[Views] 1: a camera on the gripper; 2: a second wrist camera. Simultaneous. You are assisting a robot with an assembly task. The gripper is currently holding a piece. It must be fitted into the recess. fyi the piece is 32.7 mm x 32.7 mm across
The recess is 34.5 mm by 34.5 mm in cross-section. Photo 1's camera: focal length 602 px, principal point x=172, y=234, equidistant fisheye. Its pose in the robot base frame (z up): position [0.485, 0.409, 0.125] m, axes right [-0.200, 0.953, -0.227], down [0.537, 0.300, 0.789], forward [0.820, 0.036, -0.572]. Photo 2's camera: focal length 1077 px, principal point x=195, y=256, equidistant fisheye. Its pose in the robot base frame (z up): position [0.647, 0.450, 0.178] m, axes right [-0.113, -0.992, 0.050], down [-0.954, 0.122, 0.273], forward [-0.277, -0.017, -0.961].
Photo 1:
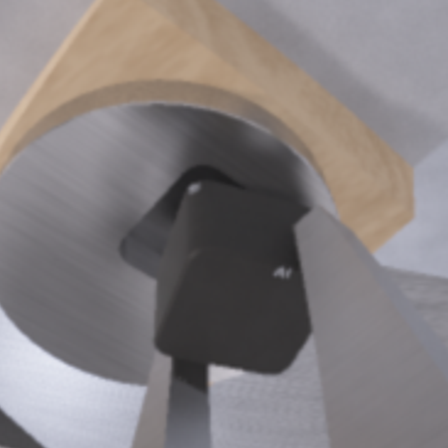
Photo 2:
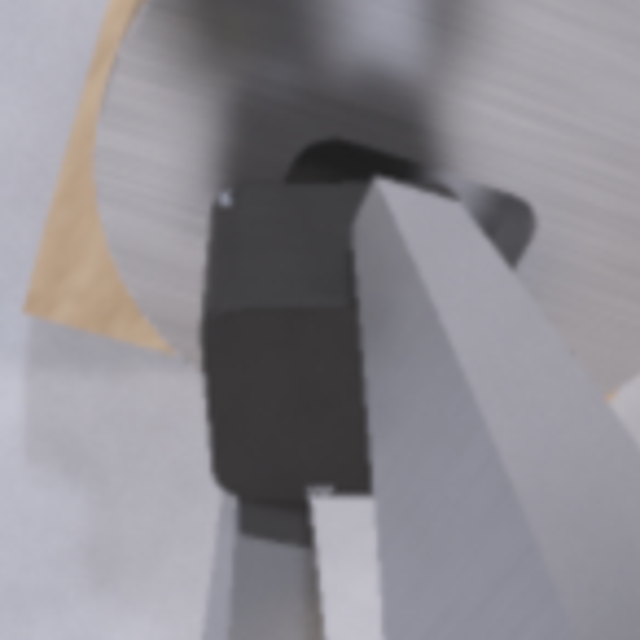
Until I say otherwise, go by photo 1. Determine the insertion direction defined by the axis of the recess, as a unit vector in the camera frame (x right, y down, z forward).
[0.01, -0.61, 0.80]
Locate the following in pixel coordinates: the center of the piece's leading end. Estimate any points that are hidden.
x=235, y=246
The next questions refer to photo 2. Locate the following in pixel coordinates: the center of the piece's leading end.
x=335, y=283
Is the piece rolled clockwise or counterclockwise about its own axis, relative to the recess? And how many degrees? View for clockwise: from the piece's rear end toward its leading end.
Counterclockwise, 21.1 deg
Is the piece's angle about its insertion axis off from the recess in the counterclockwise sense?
Yes.
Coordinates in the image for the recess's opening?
x=381, y=271
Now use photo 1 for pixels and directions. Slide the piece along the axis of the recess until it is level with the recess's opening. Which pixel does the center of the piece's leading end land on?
x=235, y=245
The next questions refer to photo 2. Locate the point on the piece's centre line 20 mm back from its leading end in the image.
x=342, y=383
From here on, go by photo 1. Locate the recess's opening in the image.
x=209, y=243
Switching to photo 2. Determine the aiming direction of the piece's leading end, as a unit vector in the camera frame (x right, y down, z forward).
[0.06, -0.58, 0.81]
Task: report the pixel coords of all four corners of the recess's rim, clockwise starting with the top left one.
x=306, y=127, x=551, y=206, x=441, y=390, x=220, y=331
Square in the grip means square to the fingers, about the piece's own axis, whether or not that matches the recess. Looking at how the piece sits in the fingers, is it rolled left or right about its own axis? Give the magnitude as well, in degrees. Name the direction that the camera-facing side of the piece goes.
Left, 21.1 deg
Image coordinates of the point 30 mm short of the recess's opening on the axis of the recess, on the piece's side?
x=401, y=429
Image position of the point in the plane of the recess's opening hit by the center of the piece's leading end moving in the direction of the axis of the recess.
x=335, y=280
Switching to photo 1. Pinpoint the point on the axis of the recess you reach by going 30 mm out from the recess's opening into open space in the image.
x=214, y=335
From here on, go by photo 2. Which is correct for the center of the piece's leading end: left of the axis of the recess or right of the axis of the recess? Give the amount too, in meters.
Left, 0.0063 m
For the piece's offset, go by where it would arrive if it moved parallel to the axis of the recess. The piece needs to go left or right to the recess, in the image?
Right
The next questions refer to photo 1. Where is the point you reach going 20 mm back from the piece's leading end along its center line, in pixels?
x=242, y=304
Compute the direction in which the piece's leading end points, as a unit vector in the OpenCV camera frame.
[0.01, -0.61, 0.80]
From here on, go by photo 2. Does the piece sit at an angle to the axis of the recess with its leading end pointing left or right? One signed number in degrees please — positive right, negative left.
0.0
